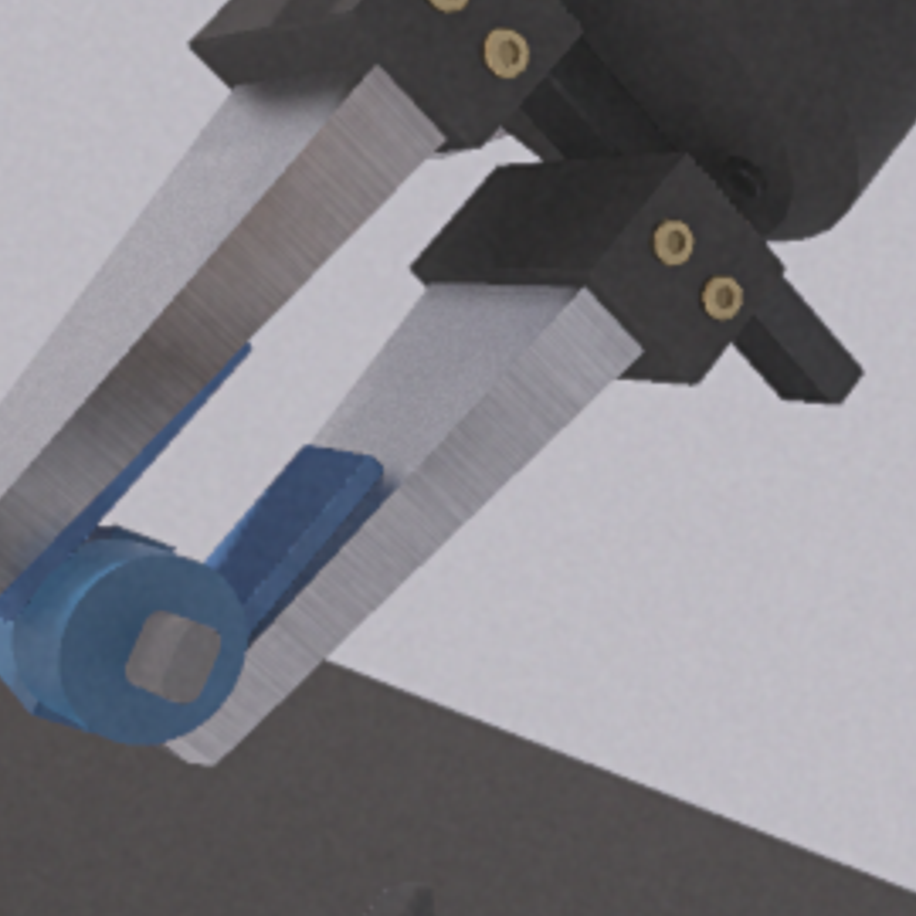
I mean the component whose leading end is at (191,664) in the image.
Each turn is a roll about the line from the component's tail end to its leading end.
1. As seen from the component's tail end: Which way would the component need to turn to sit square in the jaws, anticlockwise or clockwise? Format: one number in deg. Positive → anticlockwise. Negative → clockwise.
17.9
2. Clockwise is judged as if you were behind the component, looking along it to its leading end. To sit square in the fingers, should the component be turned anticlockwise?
yes
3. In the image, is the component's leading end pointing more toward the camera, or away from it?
toward
